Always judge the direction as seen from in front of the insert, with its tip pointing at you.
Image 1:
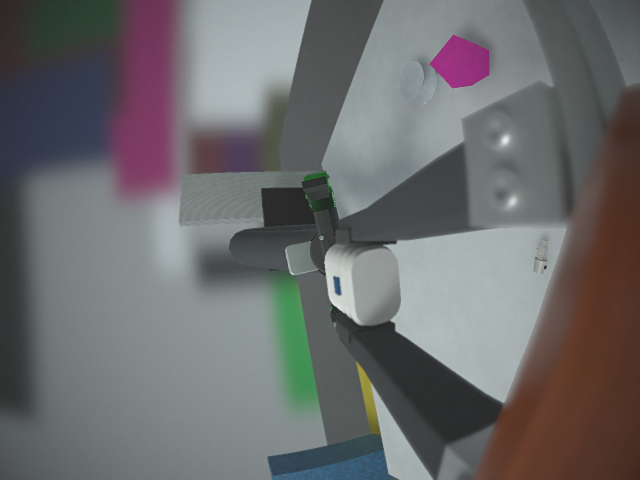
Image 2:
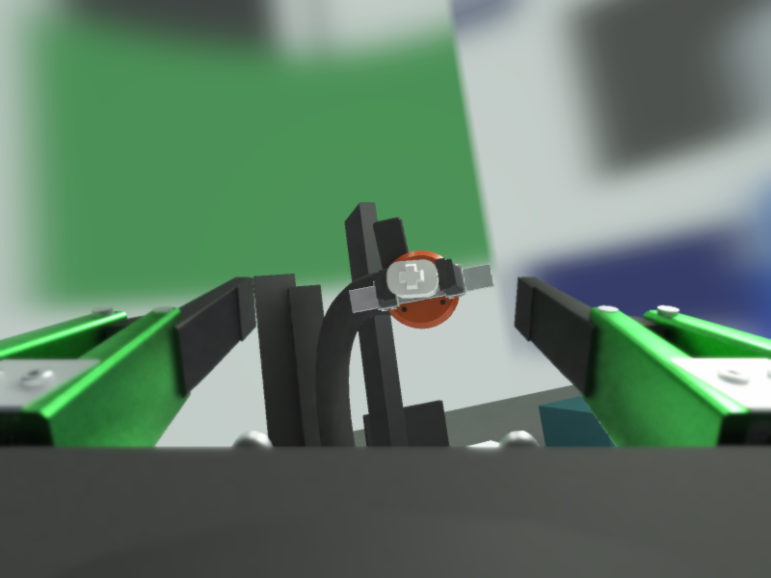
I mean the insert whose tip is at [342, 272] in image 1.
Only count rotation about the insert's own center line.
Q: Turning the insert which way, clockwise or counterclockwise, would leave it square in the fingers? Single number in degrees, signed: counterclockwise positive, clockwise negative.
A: 8

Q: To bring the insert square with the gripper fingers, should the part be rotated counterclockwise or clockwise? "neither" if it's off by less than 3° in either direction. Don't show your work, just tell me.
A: Counterclockwise
